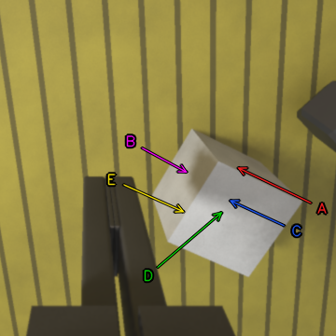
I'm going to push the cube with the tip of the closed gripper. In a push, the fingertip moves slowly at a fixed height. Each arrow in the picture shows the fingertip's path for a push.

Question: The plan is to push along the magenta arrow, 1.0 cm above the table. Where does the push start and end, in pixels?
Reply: From [142, 147] to [186, 172]

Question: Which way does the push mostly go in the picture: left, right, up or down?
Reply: right

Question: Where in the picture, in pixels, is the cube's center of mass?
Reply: [218, 197]

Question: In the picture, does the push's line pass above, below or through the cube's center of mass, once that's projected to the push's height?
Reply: Through it

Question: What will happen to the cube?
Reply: It slides along with almost no turn.
